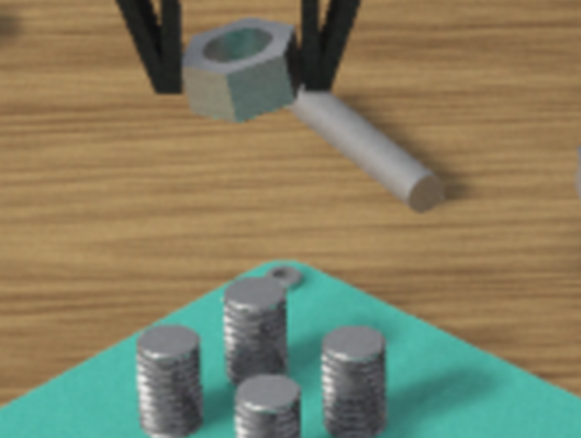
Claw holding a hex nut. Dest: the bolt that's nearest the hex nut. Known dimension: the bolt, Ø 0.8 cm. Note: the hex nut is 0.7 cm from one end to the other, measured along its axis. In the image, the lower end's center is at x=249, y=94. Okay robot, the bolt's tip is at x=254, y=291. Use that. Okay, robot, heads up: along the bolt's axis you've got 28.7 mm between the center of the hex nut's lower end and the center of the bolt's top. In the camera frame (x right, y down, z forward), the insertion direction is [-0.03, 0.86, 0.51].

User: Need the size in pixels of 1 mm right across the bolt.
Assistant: 8.1
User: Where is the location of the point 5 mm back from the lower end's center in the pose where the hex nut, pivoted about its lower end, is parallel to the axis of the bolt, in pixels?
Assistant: x=248, y=58
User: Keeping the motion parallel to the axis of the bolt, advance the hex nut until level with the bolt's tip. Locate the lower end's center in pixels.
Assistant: x=254, y=297
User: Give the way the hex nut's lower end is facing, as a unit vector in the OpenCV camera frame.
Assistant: [0.17, 0.86, 0.48]
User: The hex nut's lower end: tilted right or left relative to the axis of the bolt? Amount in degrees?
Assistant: 11° right
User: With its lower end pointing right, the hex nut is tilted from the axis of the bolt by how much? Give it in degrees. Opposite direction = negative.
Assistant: 11
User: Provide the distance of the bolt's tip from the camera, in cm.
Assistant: 52.8 cm
